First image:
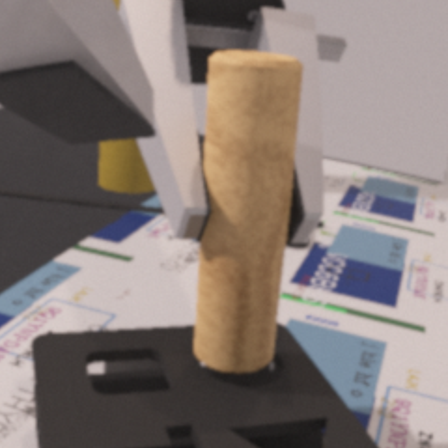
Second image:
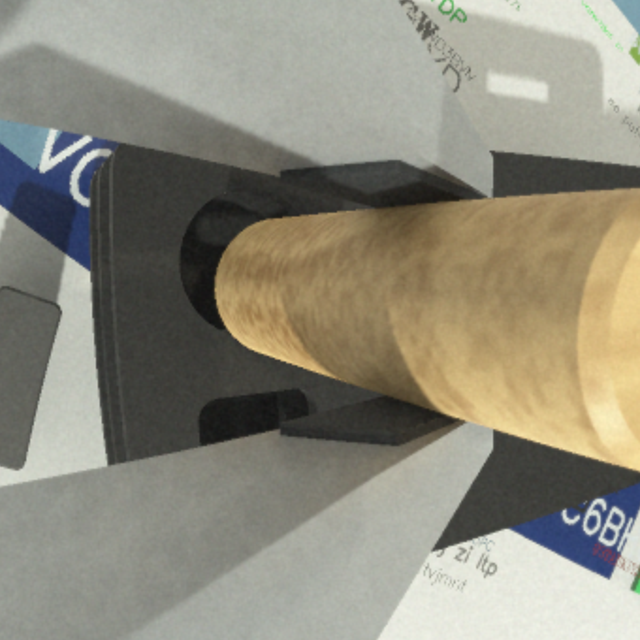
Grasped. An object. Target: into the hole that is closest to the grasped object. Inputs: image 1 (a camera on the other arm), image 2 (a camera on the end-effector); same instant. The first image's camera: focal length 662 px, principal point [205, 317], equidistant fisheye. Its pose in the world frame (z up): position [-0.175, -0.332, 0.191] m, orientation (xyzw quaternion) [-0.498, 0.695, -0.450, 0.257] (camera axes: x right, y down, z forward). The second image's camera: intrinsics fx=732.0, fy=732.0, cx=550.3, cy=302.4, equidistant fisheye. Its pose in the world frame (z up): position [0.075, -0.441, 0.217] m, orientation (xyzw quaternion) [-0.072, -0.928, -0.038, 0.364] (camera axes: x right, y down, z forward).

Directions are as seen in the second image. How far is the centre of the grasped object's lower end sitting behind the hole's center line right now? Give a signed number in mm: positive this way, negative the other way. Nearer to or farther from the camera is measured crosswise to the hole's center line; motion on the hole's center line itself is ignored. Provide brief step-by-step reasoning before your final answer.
The second image: tip at [275, 286], hole at [249, 262]
The first image: tip at [233, 354], hole at [242, 362]
Let g be the gap along the axis, d the offset away from the second image's camera, and s the offset downward in the second image
s ≈ 5.7 mm
In the second image it looks 5.3 mm out along the axis: 0.33 g + 0.94 d - 0.05 s = 5.3
In the first image it looks 2.3 mm out along the axis: 0.86 g - 0.47 d - 0.2 s = 2.3
Solving: g = 6.1 mm, d = 3.8 mm
So: 3.8

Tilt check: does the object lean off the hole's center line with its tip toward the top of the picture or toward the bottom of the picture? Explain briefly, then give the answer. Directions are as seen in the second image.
Tip at [275, 286]
50 mm back along its center line: [388, 299]
If it were straight, that would be at [387, 286]
The difference has a component of 13.1 px toward the bottom of the picture
At about 6.16 px/mm, that's 13.1 / 6.16 = 2.1 mm
Its rear end leans asin(2.1 / 50) = 2° that way, so its tip points toward the top of the picture
So: up
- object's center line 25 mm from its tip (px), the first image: [238, 295]
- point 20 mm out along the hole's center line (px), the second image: [281, 258]
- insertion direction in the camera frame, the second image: [-0.68, -0.02, 0.73]
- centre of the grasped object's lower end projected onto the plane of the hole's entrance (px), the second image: [266, 286]
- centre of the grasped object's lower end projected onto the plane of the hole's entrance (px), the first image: [231, 368]
